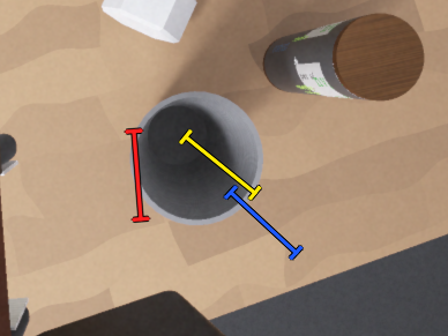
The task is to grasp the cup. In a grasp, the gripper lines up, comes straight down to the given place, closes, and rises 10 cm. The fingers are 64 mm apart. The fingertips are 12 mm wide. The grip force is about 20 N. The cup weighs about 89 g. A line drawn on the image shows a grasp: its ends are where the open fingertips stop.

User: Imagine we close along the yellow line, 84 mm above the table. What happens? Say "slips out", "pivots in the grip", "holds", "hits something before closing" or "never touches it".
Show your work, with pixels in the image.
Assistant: Open fingertips: (185, 136) and (254, 192)
Way in: clear.
The fingers overlap it by 26 mm from their tips.
Width at the pads: 5 mm
Once gripped, the pads press on it head-on.
Weight: about 89 g
Center of mass: (184, 143), 40 mm horizontally from the middle of where it's gripped
The pads can hold that.
Answer: holds
